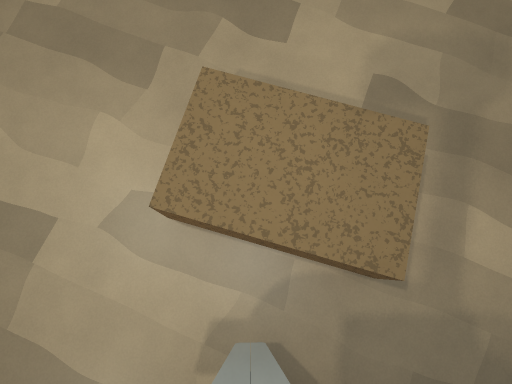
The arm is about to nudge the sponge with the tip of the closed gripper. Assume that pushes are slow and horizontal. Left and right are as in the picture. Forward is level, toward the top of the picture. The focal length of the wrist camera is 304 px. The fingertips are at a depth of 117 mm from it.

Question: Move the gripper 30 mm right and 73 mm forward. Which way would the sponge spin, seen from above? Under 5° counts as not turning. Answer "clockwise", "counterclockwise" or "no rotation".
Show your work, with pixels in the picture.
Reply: The push goes from [250, 345] to [317, 165].
In the picture, it goes mostly up.
The center of mass is at [290, 174].
The push's line passes right of the center of mass.
Pushing up, right of the center of mass, turns it counterclockwise.
Answer: counterclockwise
